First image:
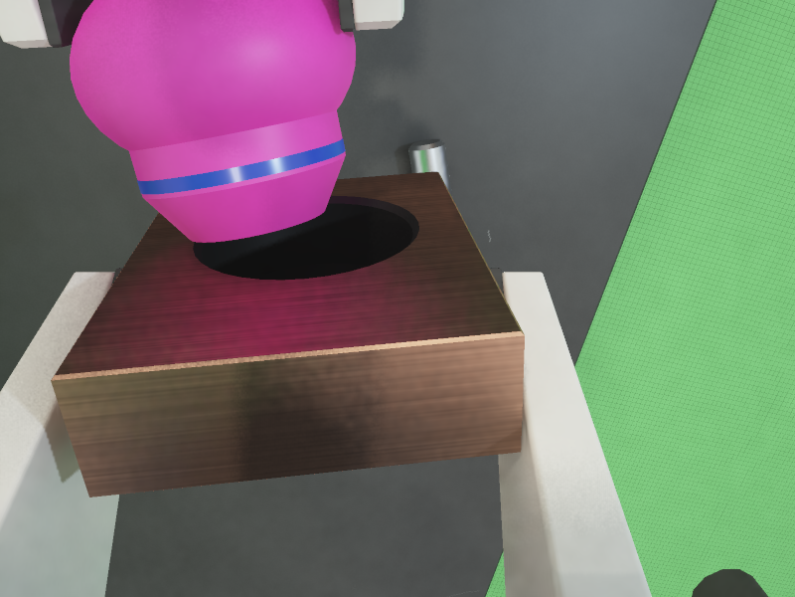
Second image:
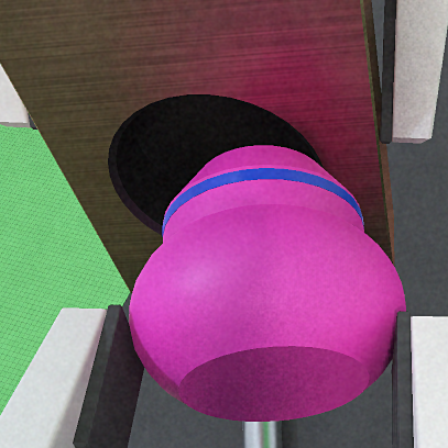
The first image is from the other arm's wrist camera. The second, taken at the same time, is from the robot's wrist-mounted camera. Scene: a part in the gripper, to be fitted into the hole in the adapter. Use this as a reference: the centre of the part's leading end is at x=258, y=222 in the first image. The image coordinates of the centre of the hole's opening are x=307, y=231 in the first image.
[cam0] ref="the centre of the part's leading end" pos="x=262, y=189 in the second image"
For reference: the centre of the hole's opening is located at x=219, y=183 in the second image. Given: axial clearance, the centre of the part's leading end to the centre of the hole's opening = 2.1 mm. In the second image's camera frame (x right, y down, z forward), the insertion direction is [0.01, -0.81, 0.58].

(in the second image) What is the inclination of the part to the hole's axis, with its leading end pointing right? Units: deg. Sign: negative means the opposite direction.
-9

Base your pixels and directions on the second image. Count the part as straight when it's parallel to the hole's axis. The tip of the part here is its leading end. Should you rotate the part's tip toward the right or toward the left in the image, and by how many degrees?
Toward the right, 9°

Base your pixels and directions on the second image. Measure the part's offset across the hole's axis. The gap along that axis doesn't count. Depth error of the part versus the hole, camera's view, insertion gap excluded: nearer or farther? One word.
nearer

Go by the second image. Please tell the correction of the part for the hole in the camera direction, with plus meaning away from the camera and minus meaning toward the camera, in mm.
+2.6 mm

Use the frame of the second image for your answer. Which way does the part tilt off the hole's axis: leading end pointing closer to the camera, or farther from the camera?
Closer

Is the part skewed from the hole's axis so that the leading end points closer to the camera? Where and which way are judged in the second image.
Yes

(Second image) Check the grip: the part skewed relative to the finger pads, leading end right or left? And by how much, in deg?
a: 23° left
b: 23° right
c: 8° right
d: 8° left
d

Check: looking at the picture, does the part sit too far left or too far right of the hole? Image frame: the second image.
Too far right

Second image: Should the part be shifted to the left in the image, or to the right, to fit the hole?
It should be shifted to the left.
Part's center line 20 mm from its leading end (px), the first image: x=223, y=82
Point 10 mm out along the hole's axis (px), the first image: x=299, y=166
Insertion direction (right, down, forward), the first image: [0.05, 0.89, 0.45]
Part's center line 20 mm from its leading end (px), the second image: x=269, y=302
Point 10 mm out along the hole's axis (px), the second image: x=210, y=230
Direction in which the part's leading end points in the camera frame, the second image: [-0.12, -0.89, 0.45]
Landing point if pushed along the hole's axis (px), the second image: x=263, y=179
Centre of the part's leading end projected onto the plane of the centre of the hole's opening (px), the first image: x=260, y=236

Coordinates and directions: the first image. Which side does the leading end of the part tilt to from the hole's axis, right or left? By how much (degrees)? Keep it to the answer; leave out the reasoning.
5° right

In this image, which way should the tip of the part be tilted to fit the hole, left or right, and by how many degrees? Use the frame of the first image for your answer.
Left, 5 degrees

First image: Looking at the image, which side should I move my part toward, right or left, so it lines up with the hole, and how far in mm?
Right, 7.0 mm

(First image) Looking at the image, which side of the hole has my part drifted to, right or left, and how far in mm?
Left, 7.0 mm
